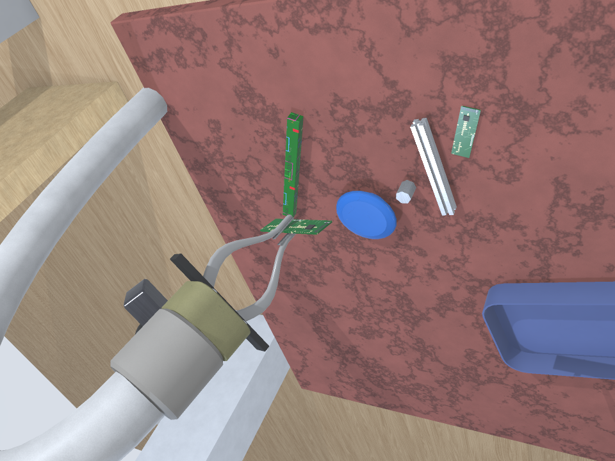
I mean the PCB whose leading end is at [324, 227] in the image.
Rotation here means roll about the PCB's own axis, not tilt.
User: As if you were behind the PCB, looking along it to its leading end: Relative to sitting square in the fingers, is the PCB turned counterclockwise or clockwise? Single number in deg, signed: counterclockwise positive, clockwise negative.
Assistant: +14

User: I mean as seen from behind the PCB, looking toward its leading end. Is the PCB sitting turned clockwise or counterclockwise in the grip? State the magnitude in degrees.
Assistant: Counterclockwise, 14°

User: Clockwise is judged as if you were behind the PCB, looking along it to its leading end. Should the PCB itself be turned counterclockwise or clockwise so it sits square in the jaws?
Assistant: Clockwise

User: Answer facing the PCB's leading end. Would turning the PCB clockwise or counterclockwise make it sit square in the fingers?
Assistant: Counterclockwise
